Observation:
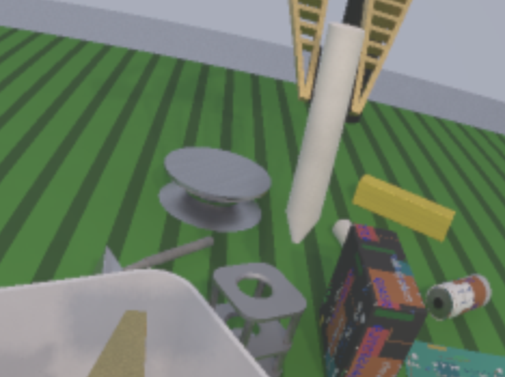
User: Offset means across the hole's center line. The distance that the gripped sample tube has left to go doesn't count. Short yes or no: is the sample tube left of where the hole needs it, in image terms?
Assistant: No

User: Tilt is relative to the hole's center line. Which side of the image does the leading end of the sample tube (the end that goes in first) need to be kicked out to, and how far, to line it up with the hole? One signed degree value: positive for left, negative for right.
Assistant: 3°

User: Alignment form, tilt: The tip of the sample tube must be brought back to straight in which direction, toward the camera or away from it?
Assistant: The tip must be brought back 2° away from the camera.

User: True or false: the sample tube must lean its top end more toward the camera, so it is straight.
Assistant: True

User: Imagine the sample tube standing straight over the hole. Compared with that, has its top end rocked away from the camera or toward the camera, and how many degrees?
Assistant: Away from the camera, 2 degrees.
